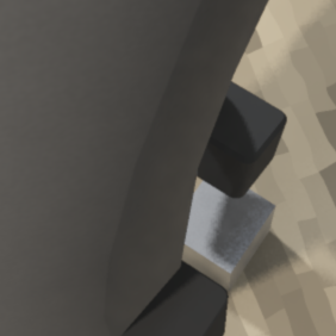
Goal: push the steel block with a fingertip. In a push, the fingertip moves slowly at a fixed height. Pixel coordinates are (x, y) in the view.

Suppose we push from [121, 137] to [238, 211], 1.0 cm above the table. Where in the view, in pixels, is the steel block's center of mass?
[221, 231]

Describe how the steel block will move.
It slides, and turns clockwise by about 40° (seen from above).
